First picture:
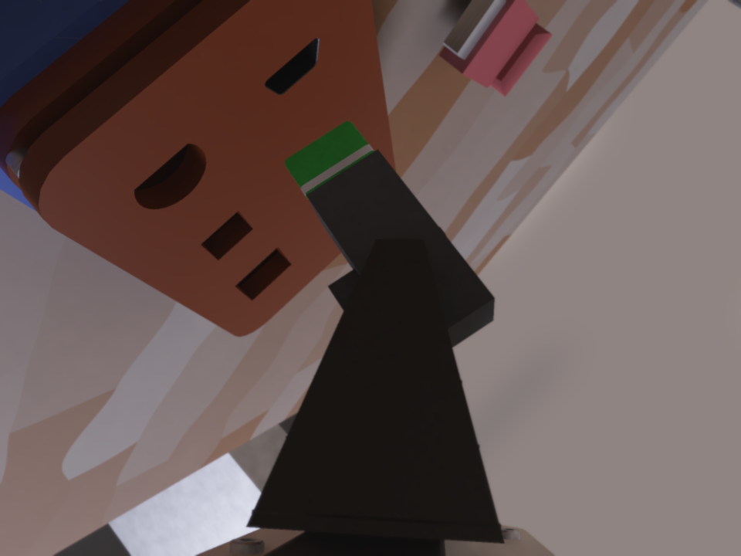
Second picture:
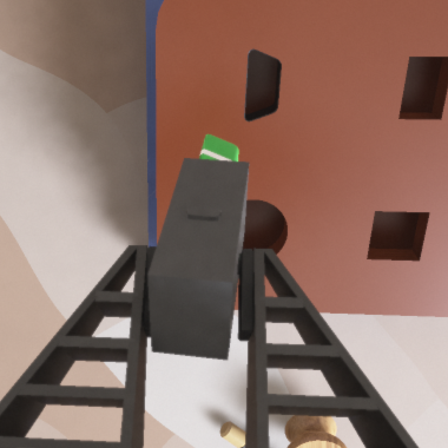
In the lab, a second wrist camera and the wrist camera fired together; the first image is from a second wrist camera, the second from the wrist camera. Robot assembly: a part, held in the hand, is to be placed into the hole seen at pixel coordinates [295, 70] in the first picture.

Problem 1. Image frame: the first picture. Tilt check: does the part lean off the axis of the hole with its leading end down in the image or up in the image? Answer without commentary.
up

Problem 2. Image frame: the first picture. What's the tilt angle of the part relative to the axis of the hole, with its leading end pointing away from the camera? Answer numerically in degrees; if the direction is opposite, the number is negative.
9

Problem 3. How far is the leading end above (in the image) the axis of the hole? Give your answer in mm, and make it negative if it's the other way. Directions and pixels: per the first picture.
-9.4

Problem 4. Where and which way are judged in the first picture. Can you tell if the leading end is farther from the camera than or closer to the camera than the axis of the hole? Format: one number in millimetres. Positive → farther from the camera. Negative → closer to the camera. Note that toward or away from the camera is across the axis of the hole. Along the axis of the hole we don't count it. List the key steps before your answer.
Leading end at (320, 149), hole at (295, 70)
Gap along the axis ≈ 26.3 mm
Pushed straight in, it lands at (243, 78)
Its miss has a component of 35.2 px closer to the camera
Scale that way ≈ 2.64 px/mm
Offset = 35.2 / 2.64 = 13.3 mm
Answer: -13.3

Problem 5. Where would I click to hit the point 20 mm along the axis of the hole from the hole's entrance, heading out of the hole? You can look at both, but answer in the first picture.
(350, 119)

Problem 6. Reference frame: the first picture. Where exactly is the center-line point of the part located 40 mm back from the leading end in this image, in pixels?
(424, 292)

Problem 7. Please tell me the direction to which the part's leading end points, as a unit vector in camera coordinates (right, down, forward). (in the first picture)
[-0.52, -0.75, 0.40]

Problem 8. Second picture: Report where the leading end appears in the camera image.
(221, 167)

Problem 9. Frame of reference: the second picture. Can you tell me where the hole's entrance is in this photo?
(262, 86)

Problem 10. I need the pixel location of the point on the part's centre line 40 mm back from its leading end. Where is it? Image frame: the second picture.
(197, 280)

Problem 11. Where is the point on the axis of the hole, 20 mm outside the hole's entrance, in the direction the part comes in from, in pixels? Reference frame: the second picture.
(269, 104)

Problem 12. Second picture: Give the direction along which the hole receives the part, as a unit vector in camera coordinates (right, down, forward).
[0.06, -0.46, 0.89]

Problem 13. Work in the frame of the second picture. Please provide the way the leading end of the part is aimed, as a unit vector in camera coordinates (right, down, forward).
[0.17, -0.61, 0.77]

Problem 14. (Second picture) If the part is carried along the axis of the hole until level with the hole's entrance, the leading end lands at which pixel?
(219, 136)

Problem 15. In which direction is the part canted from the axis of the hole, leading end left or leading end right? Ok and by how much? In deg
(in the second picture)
right, 6°

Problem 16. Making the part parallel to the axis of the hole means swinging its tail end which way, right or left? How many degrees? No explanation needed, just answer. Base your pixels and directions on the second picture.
right, 6°
